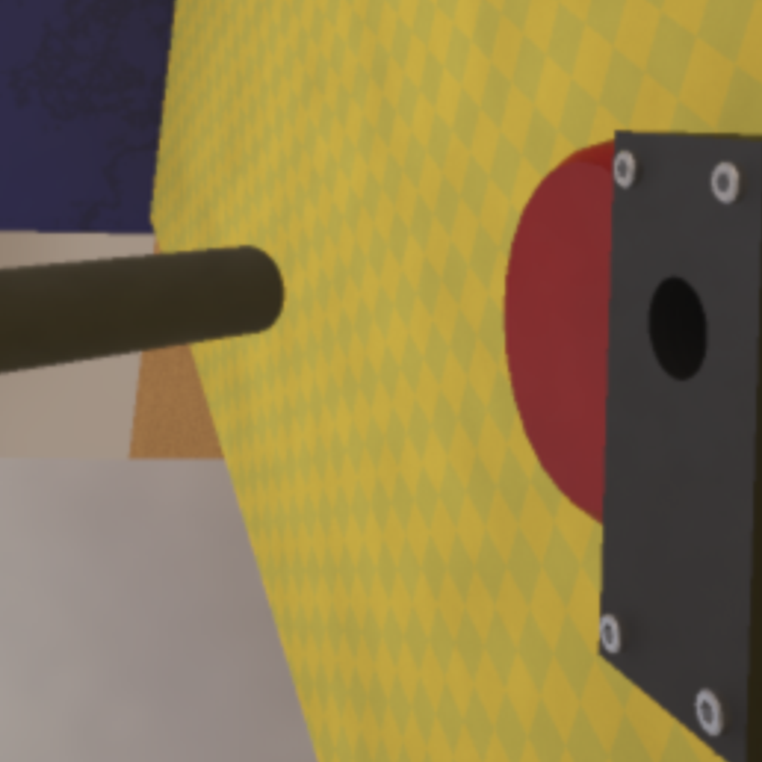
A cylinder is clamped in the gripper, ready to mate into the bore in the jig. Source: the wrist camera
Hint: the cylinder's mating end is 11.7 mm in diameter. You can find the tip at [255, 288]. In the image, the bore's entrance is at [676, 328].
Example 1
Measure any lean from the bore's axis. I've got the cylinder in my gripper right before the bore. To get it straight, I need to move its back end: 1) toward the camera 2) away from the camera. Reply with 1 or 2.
2

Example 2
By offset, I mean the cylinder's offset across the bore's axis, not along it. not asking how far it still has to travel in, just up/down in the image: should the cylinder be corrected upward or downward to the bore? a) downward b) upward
a

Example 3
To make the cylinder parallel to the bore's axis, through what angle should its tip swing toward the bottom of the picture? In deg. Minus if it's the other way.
5.7

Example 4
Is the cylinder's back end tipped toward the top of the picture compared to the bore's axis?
No

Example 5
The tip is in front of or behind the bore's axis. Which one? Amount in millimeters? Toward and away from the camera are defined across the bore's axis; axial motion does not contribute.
In front, 1.7 mm

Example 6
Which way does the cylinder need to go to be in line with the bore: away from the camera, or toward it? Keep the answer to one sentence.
It needs to go away from the camera.
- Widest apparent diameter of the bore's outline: 104 px
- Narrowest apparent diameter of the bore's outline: 58 px
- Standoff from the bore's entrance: 59.4 mm
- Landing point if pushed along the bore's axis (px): [681, 296]
